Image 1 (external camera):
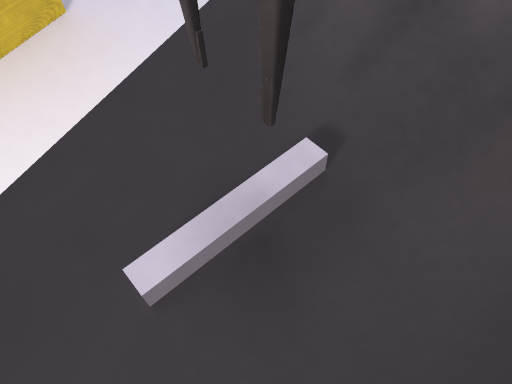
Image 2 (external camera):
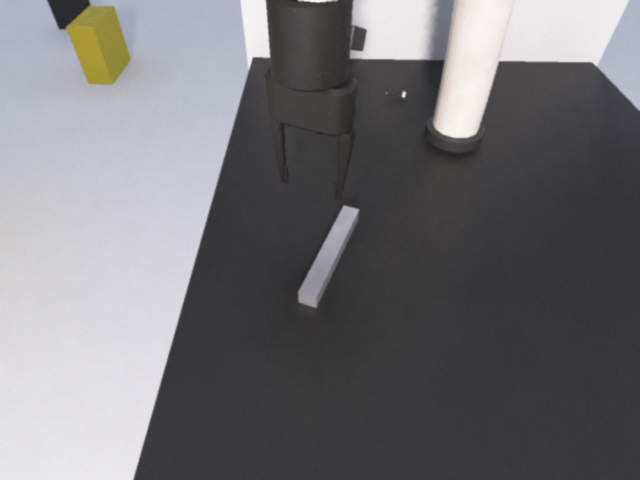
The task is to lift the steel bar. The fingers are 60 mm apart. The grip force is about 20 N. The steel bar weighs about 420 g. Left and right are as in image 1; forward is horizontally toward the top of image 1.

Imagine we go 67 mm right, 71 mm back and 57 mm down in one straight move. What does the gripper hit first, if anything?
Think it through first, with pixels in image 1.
Path of the gripper's tip: (233, 92) to (345, 238)
Height above the table: 62 mm to 5 mm
After 88 mm, a finger hits the steel bar at (284, 175).
Answer: The steel bar
